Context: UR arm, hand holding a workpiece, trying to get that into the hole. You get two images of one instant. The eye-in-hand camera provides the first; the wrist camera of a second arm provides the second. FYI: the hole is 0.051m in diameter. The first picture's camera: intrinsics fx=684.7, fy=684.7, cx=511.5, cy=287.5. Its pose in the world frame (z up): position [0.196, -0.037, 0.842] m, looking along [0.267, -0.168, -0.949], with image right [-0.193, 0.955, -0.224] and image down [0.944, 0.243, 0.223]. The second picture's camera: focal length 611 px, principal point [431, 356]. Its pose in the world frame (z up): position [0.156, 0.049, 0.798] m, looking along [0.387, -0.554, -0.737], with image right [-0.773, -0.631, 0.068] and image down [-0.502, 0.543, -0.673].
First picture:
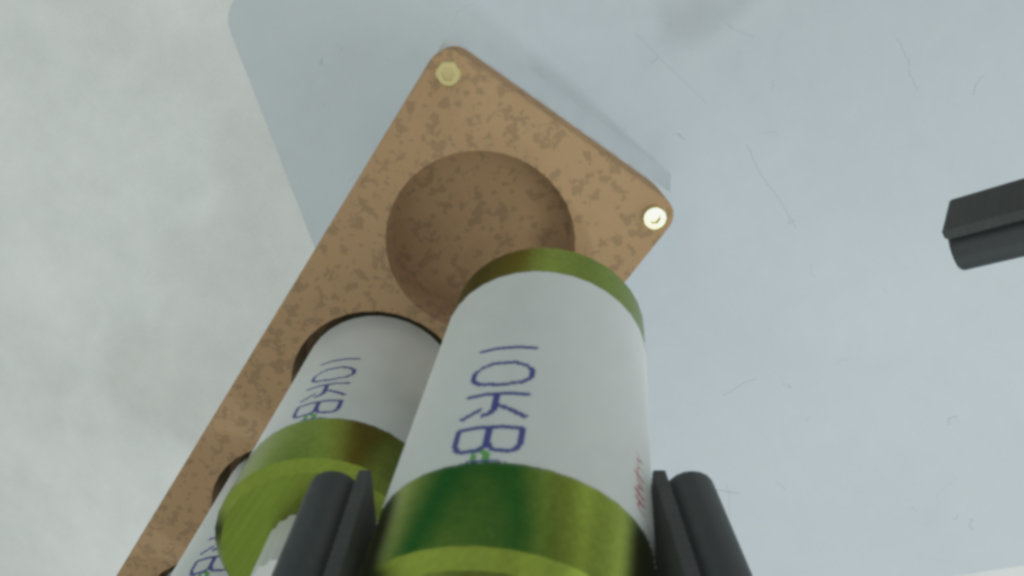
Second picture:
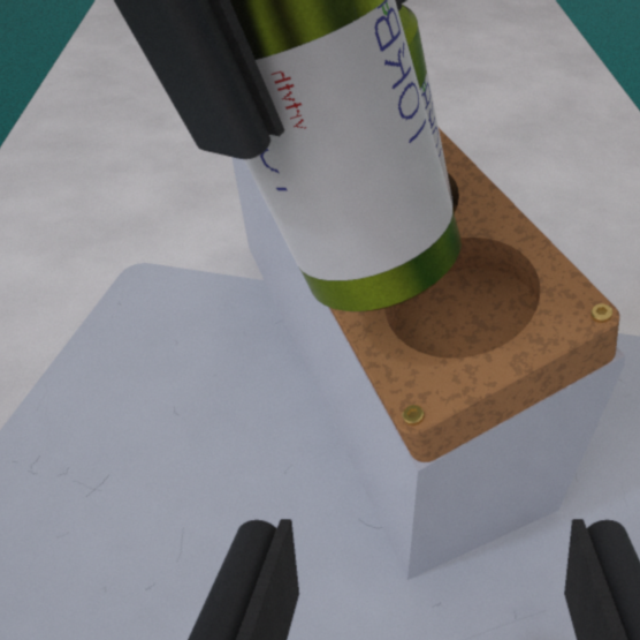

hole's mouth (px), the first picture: [480, 245]
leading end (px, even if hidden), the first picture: [548, 325]
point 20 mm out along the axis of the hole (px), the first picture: [476, 272]
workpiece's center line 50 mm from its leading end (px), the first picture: [523, 490]
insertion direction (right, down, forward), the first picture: [0.00, -0.38, 0.93]
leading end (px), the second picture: [386, 265]
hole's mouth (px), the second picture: [460, 293]
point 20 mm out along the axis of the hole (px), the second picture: [451, 249]
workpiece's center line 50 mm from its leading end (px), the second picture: [318, 89]
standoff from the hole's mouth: 27.0 mm
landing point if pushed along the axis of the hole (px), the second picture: [406, 323]
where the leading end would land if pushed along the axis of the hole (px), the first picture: [543, 283]
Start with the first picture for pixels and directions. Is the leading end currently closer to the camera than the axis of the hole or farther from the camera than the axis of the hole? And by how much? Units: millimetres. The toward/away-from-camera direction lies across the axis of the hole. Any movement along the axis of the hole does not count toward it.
farther, 11.0 mm
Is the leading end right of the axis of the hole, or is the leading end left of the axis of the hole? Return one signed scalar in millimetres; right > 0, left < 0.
17.1
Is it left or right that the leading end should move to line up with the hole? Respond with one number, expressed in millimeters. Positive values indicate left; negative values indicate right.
17.1
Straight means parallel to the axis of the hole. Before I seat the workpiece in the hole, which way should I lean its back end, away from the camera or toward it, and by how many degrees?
Toward the camera, by 11 degrees.
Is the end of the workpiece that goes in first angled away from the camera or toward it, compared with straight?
toward
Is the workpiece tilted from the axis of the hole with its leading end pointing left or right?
right
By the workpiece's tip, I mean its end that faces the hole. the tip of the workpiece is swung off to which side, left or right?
right
